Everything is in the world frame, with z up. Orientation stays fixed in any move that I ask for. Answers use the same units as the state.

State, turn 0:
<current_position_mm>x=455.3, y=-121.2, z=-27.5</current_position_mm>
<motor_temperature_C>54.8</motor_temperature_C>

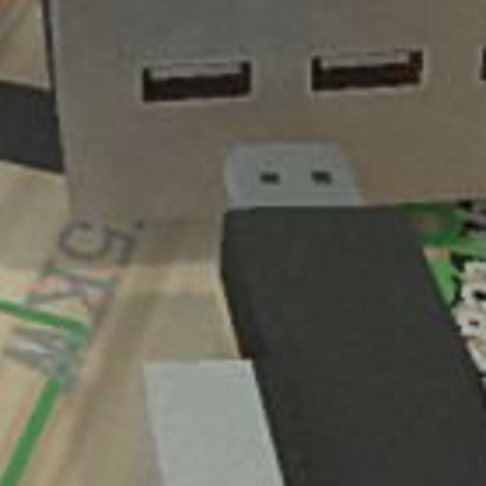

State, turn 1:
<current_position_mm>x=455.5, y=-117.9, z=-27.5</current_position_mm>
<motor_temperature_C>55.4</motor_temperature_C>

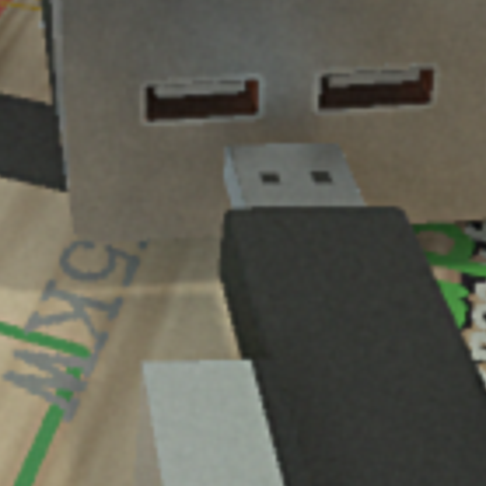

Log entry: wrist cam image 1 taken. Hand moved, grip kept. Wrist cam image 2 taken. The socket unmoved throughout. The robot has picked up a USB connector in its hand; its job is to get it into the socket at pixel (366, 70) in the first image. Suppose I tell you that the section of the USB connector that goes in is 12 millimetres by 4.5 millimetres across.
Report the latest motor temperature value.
55.4 C

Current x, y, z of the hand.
x=455.5, y=-117.9, z=-27.5
